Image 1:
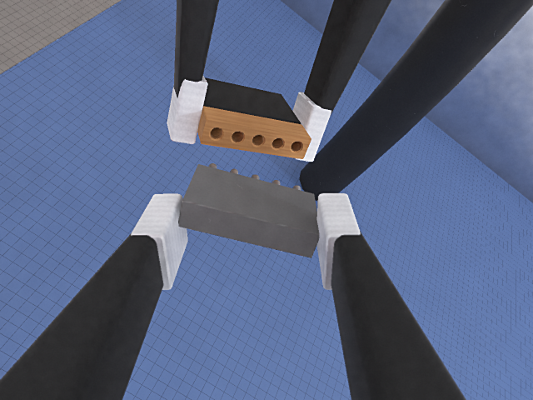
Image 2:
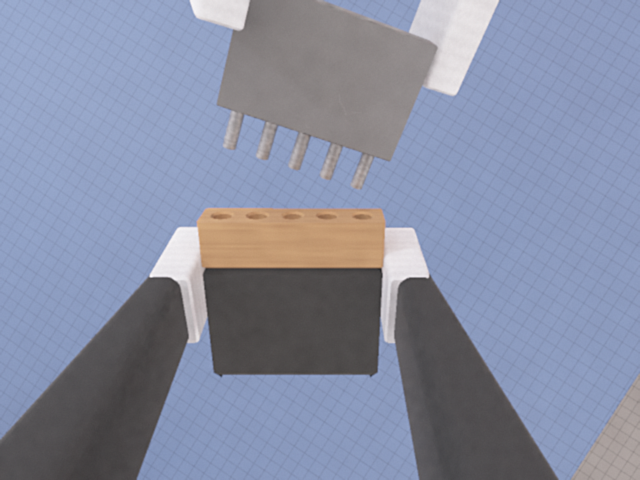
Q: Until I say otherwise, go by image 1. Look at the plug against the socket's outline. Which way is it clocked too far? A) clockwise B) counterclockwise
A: B
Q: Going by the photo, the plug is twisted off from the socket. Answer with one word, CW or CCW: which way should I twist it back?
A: CW
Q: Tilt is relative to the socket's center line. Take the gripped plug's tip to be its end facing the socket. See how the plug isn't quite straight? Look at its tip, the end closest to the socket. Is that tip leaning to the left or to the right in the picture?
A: Right
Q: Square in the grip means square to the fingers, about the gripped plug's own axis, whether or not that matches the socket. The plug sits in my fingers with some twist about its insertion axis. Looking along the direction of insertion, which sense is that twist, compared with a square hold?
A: Clockwise
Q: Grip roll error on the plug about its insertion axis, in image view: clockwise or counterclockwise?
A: clockwise
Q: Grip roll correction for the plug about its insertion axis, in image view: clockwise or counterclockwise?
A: counterclockwise
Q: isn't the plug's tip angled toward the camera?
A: no
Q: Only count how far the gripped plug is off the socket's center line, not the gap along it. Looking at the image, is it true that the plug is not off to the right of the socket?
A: Yes
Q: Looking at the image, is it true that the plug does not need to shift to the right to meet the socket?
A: No
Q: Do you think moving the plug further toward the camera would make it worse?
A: No
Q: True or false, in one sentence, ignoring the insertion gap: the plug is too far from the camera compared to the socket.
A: True, it is too far from the camera.
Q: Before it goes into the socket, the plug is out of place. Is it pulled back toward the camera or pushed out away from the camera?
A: Pushed out
